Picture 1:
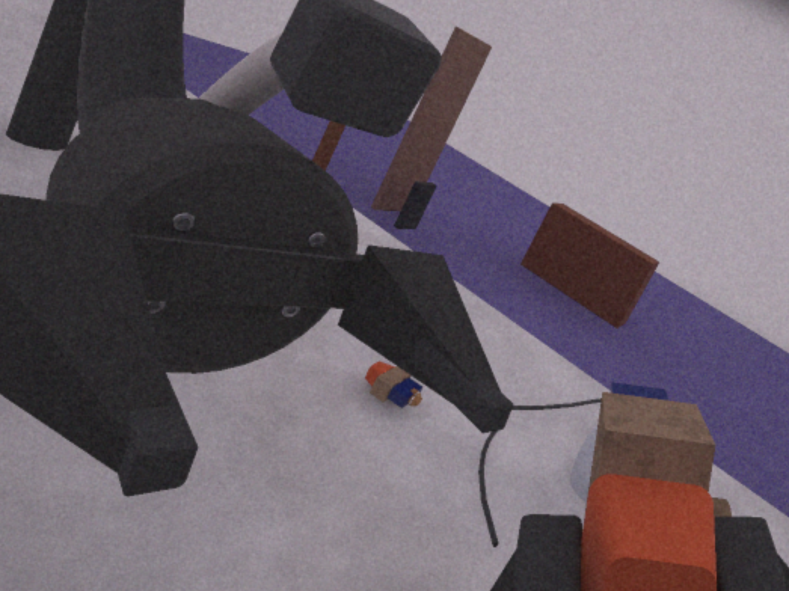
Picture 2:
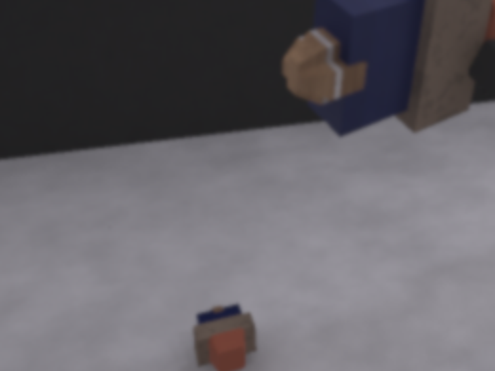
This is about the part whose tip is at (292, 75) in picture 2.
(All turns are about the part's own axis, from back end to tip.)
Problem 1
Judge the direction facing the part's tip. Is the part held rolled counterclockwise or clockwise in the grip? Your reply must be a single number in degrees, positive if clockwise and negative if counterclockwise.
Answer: -8
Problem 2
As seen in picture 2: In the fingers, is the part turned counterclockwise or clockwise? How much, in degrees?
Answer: counterclockwise, 8°
